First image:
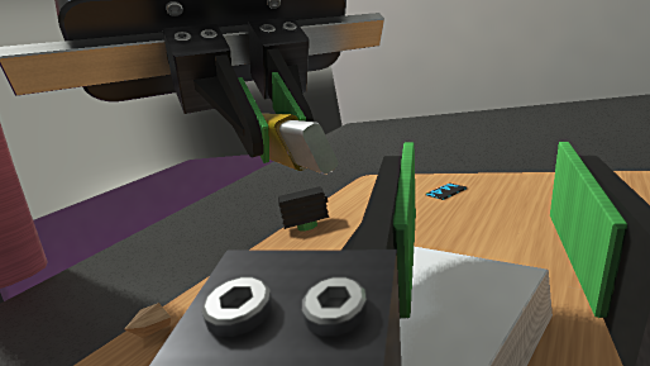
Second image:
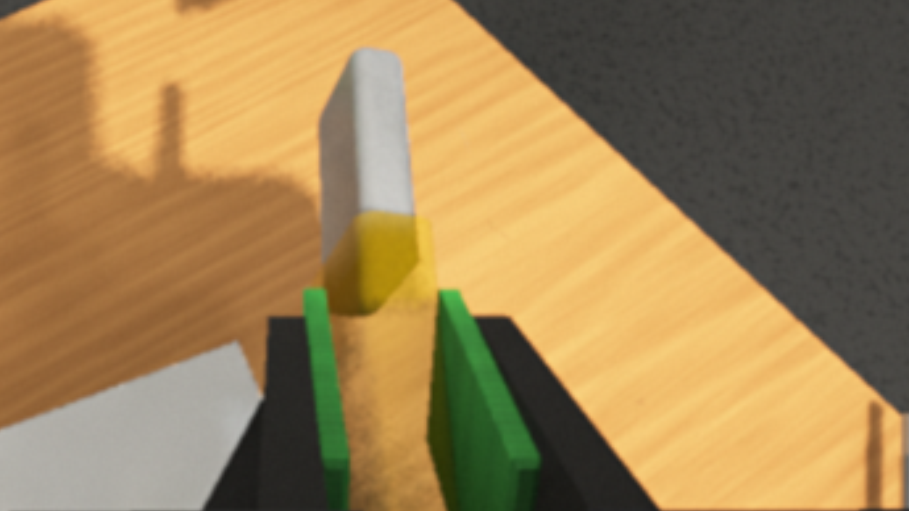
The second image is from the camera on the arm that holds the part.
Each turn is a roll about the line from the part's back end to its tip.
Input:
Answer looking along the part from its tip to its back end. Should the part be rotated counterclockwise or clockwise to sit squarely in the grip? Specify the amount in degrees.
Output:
clockwise, 14°
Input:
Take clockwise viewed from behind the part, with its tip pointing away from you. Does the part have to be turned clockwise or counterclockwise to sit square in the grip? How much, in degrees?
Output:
counterclockwise, 14°
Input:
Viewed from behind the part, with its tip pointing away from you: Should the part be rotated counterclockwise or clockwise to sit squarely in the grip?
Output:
counterclockwise
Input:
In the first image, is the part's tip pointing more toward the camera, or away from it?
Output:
toward
